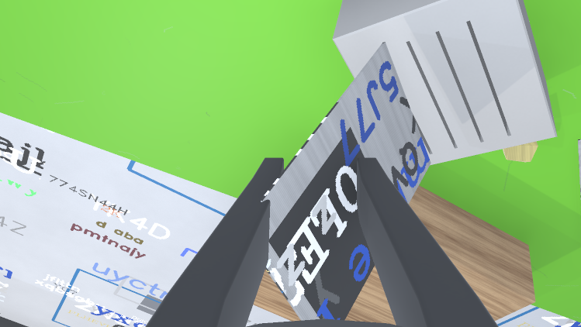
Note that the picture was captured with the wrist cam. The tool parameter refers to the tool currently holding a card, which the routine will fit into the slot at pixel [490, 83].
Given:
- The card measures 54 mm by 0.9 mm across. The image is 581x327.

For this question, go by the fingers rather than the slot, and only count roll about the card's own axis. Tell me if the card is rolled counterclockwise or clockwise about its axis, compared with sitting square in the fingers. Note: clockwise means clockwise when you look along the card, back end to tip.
Counterclockwise
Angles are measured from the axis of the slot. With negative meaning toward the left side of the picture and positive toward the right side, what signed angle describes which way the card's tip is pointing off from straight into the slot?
+20°
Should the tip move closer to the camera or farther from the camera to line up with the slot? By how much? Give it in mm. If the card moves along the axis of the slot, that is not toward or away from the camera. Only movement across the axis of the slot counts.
Closer, 1.6 mm
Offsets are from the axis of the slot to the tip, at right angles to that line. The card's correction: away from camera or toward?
Toward the camera.
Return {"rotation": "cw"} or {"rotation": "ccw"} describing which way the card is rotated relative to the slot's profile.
{"rotation": "cw"}
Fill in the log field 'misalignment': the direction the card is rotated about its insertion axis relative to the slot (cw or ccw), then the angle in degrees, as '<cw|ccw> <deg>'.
cw 2
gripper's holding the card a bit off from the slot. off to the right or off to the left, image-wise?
to the left
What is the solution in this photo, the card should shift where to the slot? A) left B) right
B
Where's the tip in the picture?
[409, 106]
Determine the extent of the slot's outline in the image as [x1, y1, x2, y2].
[467, 23, 510, 134]
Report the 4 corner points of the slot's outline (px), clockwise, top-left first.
[467, 24], [470, 23], [510, 133], [507, 134]
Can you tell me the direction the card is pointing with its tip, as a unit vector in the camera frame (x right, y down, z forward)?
[0.48, -0.66, 0.57]
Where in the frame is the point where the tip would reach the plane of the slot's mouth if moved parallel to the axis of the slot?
[410, 89]
